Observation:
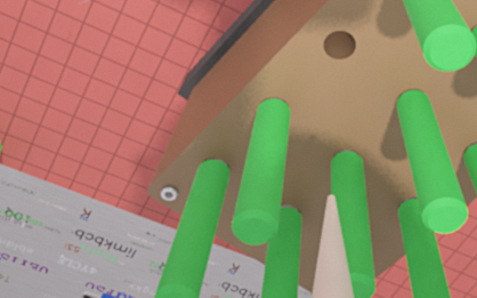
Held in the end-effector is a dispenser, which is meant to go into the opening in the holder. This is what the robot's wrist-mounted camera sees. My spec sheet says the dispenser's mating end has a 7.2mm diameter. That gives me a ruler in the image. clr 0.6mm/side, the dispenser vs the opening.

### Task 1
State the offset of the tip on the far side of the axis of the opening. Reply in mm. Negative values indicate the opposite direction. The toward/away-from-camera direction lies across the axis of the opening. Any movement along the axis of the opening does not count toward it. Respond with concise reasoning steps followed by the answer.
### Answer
Tip at x=331, y=197, opening at x=339, y=45
Gap along the axis ≈ 34.5 mm
Pushed straight in, it lands at x=329, y=90
Its miss has a component of 45.2 px to the far side
Scale that way ≈ 3.32 px/mm
Offset = 45.2 / 3.32 = 13.6 mm
Answer: 13.6
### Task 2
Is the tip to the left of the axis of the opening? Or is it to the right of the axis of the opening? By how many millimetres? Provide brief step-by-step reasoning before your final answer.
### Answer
Tip at x=331, y=197, opening at x=339, y=45
Gap along the axis ≈ 34.5 mm
Pushed straight in, it lands at x=329, y=90
Its miss has a component of 11.5 px left
Scale that way ≈ 3.83 px/mm
Offset = 11.5 / 3.83 = 3.0 mm
Answer: 3.0 mm left
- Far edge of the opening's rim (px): x=340, y=59
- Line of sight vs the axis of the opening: 30°
